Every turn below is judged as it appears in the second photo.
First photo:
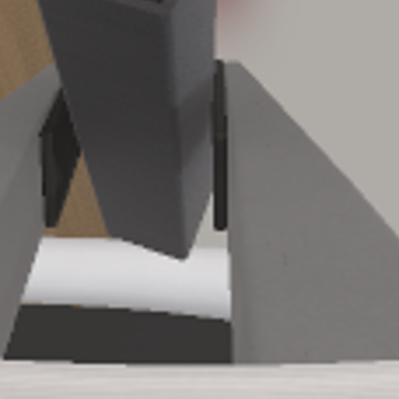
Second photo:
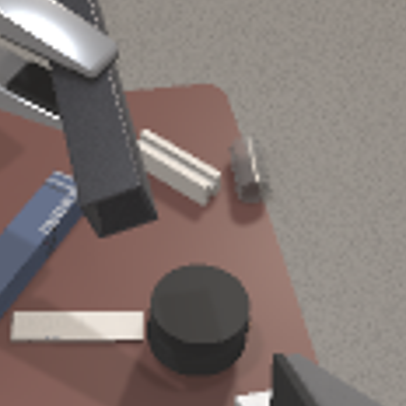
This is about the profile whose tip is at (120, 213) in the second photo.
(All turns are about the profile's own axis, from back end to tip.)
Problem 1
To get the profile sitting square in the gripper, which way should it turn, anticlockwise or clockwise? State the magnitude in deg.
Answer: 19° clockwise
